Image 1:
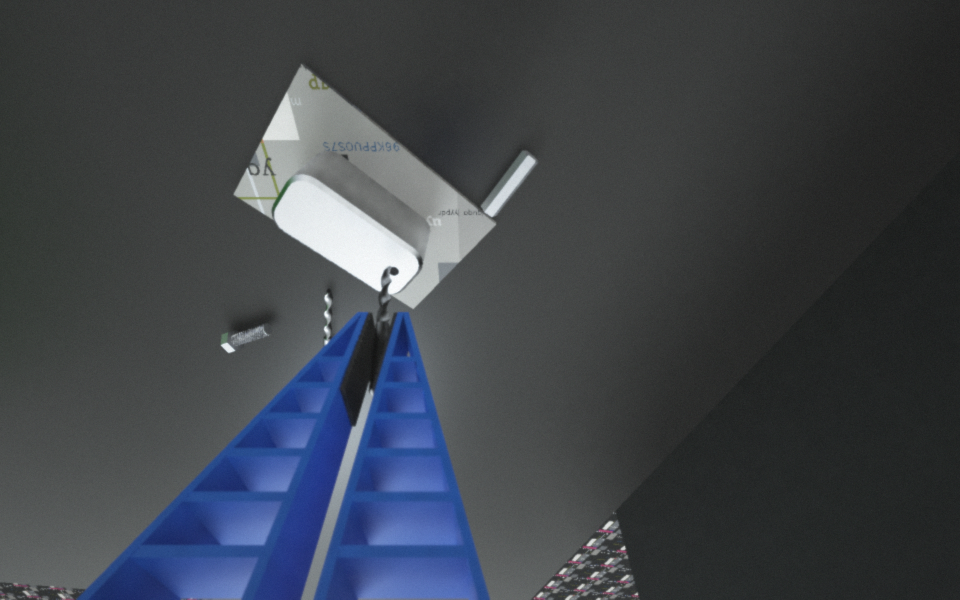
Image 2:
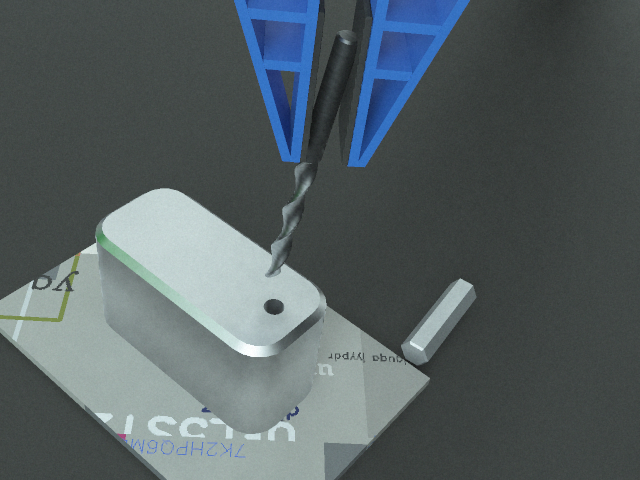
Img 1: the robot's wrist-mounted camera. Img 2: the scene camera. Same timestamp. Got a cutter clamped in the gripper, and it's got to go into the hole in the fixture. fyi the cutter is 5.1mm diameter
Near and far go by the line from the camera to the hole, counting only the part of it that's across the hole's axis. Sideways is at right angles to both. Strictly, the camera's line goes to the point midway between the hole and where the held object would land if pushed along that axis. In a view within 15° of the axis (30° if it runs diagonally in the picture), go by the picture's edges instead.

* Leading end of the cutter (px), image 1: (387, 269)
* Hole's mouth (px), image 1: (393, 271)
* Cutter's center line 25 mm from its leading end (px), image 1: (384, 302)
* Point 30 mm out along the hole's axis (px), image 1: (380, 310)
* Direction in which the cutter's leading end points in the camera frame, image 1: [-0.14, -0.60, 0.79]
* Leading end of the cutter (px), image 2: (273, 273)
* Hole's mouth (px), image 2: (274, 306)
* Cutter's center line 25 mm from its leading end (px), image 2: (295, 202)
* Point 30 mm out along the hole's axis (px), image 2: (283, 221)
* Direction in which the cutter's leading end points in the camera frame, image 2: [-0.25, 0.69, 0.68]
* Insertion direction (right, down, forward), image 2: [-0.11, 0.72, 0.69]
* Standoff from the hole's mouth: 7 mm
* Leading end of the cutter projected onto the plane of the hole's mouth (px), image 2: (271, 291)
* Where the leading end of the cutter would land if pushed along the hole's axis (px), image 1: (390, 261)

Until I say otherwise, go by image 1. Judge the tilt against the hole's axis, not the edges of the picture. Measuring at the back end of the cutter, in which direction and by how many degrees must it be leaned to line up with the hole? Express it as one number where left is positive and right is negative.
+8°

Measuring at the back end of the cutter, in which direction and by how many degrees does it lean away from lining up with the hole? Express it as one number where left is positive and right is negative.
-8°

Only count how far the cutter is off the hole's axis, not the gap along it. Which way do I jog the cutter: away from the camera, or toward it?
away

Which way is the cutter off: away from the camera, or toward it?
toward

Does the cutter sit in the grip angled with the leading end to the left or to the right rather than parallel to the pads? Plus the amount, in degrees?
8° left

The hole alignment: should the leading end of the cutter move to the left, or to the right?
Right

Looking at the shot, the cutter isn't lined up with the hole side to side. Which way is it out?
Left

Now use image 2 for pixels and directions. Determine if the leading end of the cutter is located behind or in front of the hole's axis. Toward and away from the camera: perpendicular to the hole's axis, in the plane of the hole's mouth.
Behind

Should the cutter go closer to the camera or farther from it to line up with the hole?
Closer
